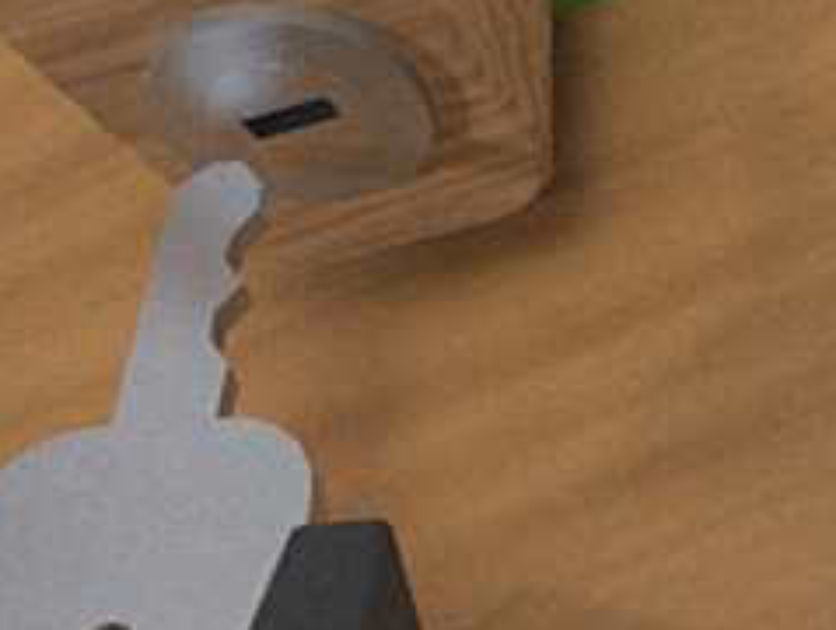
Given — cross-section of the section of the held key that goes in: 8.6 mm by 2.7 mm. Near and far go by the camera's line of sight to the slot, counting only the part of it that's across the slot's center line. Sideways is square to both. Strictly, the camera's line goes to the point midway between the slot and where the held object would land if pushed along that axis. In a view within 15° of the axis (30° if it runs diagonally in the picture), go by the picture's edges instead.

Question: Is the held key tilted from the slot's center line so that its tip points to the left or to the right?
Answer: right
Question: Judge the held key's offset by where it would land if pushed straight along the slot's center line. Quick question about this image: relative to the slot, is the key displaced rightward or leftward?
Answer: It's displaced leftward.
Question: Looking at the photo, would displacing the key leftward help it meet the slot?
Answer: No
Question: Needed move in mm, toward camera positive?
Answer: 5.4 mm
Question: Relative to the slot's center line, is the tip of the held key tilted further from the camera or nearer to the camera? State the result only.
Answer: further
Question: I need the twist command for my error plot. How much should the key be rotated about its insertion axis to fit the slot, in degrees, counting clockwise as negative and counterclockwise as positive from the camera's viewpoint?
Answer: 15°
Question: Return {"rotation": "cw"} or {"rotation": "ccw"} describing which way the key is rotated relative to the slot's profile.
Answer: {"rotation": "cw"}
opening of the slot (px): x=291, y=118
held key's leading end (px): x=232, y=172
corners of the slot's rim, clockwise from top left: x=239, y=121, x=324, y=96, x=343, y=116, x=259, y=140
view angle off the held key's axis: 46°
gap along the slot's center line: 3.1 mm
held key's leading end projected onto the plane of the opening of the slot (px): x=235, y=146
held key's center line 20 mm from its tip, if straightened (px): x=214, y=354
